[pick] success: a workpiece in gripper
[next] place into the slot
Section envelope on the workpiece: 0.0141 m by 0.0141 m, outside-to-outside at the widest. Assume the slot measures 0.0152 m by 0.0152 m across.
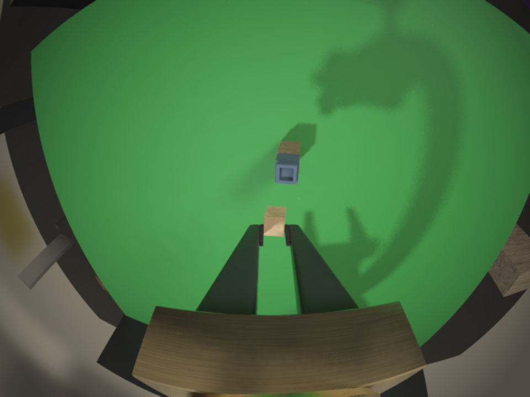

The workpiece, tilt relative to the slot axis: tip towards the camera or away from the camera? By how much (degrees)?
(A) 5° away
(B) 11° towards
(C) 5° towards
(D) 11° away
D
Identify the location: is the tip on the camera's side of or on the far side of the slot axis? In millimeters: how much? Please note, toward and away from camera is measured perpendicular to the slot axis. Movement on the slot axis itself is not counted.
Camera's side, 2 mm
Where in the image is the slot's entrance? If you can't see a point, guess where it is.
(286, 174)
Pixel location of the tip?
(276, 214)
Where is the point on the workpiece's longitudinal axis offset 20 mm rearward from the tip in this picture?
(274, 225)
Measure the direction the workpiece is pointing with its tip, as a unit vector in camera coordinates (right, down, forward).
[0.12, -0.30, 0.95]
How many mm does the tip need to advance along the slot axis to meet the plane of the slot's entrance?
Can't tell exactly from this far: about 67 to 92 mm. A closer look would help.
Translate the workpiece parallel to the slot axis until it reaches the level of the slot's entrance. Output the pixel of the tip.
(284, 172)
